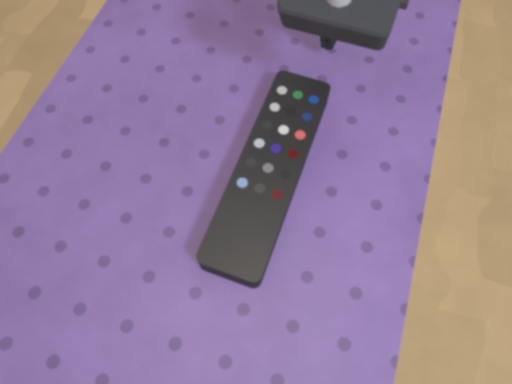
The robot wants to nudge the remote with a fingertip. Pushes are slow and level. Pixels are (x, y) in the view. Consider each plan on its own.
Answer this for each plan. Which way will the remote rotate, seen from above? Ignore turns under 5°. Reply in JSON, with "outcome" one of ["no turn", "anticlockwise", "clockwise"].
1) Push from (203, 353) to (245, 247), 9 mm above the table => {"outcome": "no turn"}
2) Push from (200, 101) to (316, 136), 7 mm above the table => {"outcome": "clockwise"}
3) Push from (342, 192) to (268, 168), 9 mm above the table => {"outcome": "no turn"}
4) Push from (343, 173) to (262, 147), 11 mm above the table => {"outcome": "anticlockwise"}
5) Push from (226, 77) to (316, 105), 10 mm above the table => {"outcome": "clockwise"}
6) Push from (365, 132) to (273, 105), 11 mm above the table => {"outcome": "anticlockwise"}
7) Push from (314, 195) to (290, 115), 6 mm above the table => {"outcome": "anticlockwise"}
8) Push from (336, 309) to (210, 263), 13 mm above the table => {"outcome": "clockwise"}
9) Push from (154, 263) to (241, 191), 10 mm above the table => {"outcome": "anticlockwise"}
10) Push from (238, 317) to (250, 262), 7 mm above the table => {"outcome": "no turn"}
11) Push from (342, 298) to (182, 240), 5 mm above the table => {"outcome": "clockwise"}
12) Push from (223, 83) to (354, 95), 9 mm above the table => {"outcome": "clockwise"}
